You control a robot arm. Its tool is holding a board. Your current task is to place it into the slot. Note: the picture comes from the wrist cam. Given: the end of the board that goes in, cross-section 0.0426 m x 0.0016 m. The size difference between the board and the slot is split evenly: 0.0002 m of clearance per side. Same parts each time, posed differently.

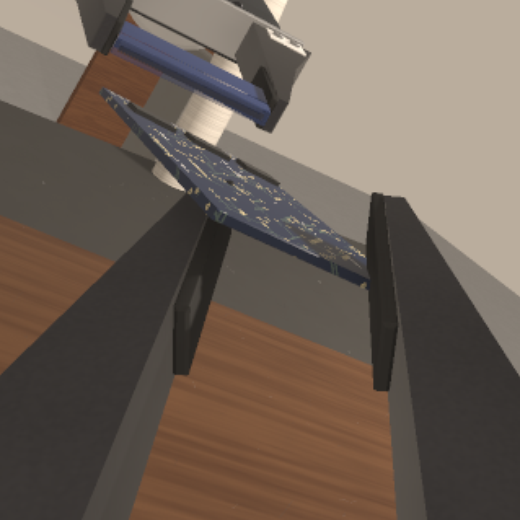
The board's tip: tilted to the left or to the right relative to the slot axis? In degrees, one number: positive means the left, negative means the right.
18
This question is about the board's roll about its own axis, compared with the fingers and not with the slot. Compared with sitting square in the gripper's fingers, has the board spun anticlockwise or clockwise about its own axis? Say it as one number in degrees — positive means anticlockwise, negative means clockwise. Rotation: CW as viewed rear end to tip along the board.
-31
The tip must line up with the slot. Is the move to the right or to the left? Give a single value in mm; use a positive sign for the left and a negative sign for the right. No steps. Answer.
-2.7
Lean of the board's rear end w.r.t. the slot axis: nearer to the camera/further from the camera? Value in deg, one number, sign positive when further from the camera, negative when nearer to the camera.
-2
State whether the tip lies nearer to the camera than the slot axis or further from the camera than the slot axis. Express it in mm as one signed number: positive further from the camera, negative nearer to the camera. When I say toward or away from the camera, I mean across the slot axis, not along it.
2.3
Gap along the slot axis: 31.5 mm

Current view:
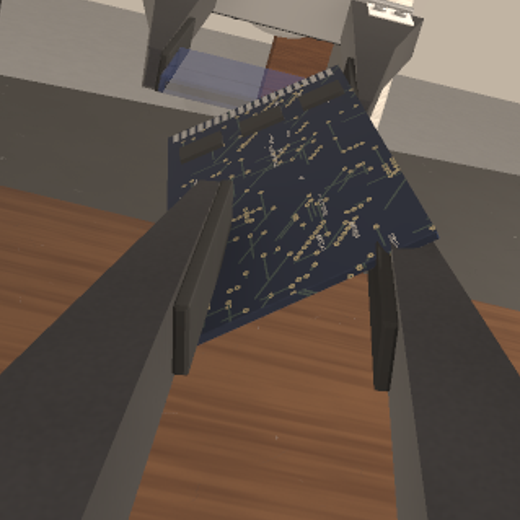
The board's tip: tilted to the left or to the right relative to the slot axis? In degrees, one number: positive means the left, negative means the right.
12
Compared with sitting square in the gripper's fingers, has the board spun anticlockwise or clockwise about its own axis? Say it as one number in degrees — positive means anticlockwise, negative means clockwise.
25
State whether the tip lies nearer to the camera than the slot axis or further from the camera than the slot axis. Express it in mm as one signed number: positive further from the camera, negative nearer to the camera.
-2.4
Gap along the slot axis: 3.7 mm

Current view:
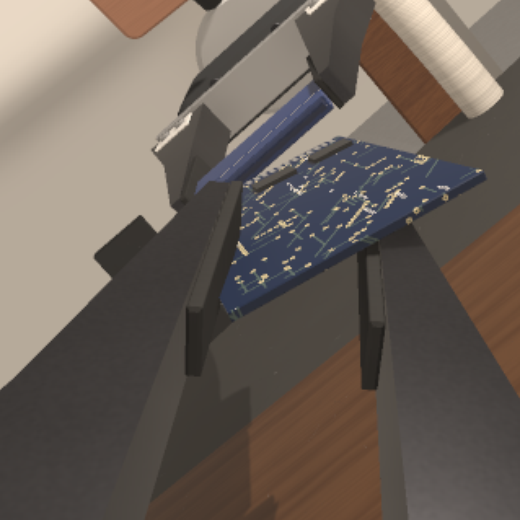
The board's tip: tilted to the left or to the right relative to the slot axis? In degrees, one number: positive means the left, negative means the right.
12
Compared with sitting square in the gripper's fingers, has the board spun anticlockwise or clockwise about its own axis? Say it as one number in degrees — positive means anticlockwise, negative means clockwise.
30
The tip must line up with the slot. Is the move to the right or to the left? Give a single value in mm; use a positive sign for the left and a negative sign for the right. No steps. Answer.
-0.1
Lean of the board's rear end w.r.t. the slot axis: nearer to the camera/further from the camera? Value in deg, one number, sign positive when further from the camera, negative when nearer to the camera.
-12
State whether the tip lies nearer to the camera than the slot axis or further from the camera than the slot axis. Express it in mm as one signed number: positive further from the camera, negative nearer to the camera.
-0.1
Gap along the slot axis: 13.3 mm

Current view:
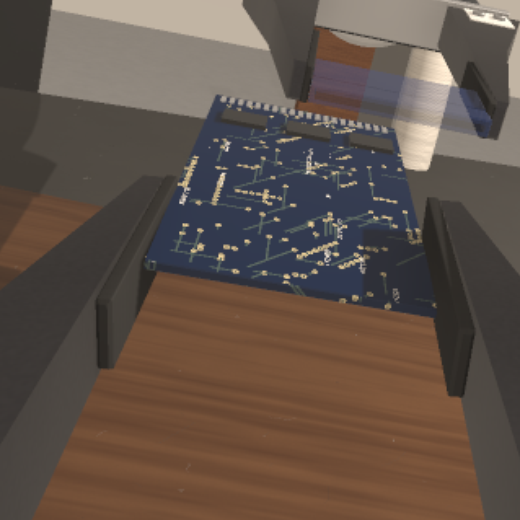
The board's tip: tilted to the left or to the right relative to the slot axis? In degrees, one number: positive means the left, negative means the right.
2
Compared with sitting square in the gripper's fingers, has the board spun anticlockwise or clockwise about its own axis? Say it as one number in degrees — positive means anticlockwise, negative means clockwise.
-7
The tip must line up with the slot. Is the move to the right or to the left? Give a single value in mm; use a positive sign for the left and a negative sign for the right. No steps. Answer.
-22.8
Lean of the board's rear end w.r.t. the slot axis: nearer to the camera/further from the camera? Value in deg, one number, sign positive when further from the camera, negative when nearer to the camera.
0
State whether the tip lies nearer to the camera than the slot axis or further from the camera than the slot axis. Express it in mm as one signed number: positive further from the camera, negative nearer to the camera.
-3.1
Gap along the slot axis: 8.2 mm

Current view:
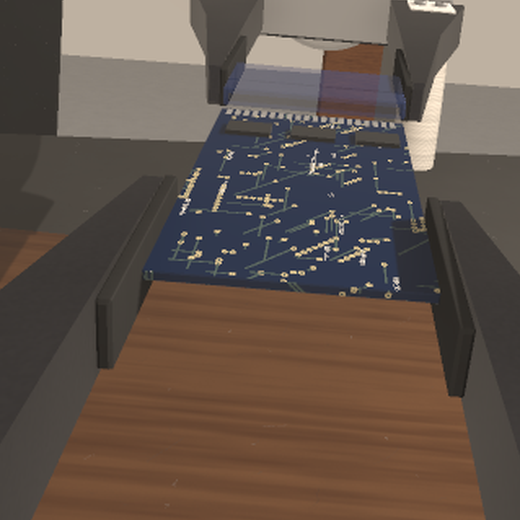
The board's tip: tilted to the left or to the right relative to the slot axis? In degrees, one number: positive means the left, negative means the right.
0
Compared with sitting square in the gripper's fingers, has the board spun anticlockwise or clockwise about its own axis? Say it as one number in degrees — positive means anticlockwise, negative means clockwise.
0
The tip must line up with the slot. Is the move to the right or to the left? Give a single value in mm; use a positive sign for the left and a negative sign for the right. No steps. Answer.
0.0
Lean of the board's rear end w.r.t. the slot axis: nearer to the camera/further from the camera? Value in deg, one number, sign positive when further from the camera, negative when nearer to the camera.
0
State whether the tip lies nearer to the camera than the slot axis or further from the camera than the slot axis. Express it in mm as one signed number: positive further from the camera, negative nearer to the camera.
0.0
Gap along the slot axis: 10.3 mm

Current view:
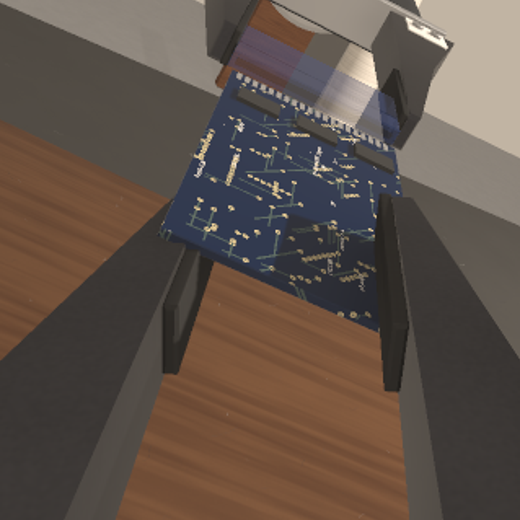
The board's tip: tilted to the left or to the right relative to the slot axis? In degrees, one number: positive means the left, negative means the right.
0
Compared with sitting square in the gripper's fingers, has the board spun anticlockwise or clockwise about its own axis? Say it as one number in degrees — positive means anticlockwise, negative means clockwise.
-23
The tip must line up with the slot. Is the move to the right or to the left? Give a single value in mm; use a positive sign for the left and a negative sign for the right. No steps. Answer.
0.0
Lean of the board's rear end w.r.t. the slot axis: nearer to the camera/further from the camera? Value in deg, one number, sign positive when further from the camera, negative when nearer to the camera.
0
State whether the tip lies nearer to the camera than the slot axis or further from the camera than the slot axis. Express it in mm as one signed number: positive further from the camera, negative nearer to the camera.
0.0
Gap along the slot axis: 8.6 mm

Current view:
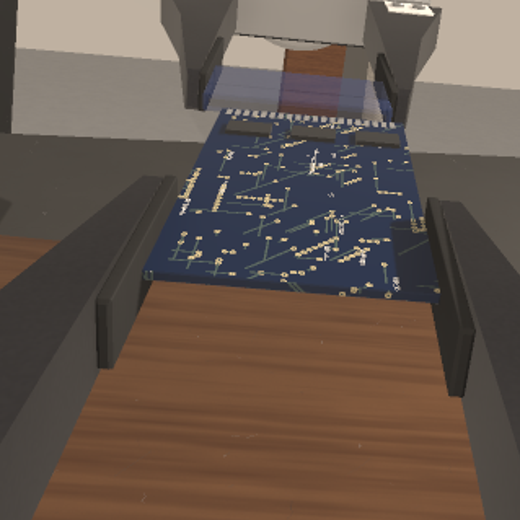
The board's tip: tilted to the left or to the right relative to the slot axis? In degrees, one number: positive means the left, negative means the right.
-3
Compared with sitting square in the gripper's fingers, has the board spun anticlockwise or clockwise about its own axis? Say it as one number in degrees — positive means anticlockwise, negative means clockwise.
0
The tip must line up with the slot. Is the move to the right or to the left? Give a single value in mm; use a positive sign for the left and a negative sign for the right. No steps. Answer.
3.5
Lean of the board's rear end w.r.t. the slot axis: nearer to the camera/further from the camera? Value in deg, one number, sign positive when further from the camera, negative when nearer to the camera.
0
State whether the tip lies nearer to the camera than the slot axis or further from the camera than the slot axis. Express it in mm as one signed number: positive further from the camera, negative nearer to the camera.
0.4
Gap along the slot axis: 4.4 mm

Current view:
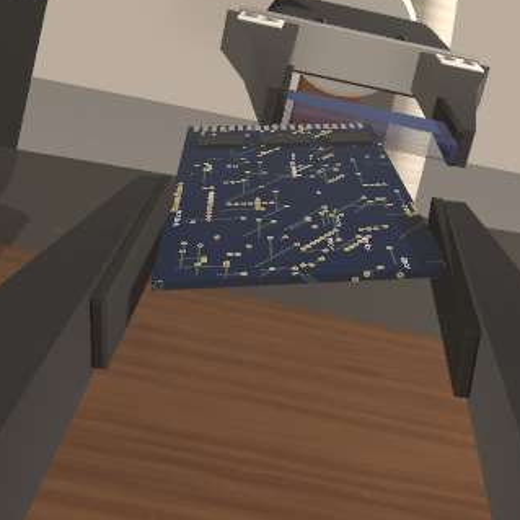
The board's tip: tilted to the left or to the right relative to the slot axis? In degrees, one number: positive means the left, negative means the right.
7
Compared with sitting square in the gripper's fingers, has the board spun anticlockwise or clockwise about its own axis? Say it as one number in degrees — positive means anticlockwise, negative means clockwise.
4
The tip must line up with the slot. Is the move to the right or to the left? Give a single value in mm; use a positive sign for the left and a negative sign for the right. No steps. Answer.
-21.9
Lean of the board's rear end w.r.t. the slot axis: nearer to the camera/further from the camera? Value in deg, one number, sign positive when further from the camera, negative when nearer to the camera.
2
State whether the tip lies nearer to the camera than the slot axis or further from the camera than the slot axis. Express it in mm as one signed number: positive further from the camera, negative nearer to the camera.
-5.3
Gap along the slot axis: 11.1 mm
